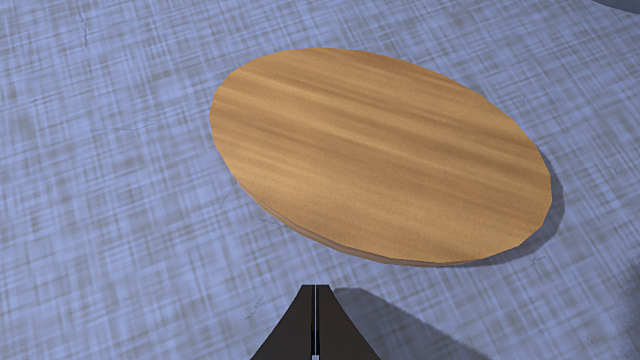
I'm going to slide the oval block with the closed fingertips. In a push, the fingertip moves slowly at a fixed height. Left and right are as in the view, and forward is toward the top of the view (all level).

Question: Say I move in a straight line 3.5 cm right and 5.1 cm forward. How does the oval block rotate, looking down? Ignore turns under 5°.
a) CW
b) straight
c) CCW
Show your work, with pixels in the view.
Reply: The push goes from [315, 296] to [412, 151].
In the view, it goes mostly up.
The center of mass is at [372, 153].
The push's line passes right of the center of mass.
Pushing up, right of the center of mass, turns it counterclockwise.
Answer: c

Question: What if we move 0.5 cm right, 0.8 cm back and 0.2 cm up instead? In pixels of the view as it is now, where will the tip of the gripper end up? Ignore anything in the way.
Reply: [331, 323]
